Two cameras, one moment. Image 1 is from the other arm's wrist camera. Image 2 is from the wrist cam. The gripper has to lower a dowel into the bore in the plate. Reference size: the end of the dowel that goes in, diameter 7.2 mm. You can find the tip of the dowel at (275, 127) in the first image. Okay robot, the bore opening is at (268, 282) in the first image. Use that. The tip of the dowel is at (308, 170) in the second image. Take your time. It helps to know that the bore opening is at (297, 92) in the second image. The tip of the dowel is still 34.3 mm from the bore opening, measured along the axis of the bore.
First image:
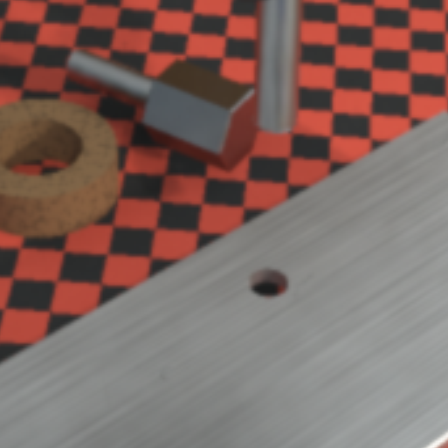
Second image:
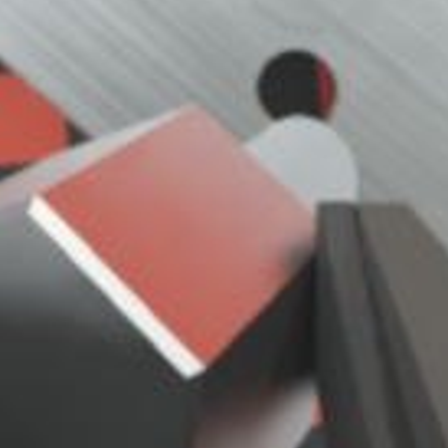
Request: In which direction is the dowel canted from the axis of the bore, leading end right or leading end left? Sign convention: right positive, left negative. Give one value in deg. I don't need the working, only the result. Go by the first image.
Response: 0.5

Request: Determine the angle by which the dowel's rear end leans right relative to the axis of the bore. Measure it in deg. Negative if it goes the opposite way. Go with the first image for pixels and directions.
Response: -0.5

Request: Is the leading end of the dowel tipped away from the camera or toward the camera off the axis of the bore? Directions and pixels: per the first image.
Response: toward
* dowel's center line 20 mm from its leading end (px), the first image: (279, 1)
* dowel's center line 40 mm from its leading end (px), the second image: (44, 395)
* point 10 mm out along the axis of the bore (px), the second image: (299, 110)
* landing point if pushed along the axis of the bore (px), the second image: (296, 91)
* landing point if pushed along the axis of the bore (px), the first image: (268, 282)

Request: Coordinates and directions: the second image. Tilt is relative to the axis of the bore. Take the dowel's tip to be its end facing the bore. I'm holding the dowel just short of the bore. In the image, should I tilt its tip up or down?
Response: Down

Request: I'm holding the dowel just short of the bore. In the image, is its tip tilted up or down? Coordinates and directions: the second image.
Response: Up
